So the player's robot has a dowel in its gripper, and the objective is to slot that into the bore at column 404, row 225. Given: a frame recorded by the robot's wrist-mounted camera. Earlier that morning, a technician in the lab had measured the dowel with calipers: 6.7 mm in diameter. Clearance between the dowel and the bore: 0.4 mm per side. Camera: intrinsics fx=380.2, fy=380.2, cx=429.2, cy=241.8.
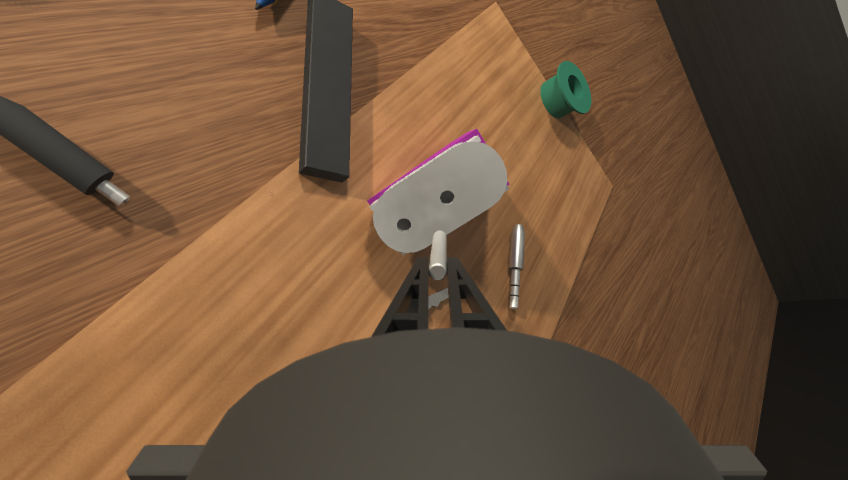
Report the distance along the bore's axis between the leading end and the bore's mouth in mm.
Can't tell exactly when looking along the axis: about 0 to 17 mm. A side view would help.
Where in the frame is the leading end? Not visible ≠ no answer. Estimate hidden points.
(439, 236)
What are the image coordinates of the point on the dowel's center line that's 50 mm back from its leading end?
(437, 268)
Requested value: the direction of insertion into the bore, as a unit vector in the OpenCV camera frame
[0.00, -0.25, 0.97]
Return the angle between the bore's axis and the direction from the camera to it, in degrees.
12.3°
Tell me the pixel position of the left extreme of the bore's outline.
(396, 225)
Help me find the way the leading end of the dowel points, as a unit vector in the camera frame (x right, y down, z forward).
[0.04, -0.25, 0.97]
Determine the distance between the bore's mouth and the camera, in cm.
20.0 cm
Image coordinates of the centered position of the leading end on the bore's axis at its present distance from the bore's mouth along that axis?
(402, 229)
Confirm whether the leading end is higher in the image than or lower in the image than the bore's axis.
lower
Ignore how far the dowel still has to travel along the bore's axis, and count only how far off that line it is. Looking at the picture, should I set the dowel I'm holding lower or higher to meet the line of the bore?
higher
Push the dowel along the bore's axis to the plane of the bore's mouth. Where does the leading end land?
(439, 232)
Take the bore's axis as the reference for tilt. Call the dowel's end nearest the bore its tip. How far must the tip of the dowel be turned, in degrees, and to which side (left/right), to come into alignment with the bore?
2.5 degrees, left
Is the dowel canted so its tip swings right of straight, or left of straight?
Right
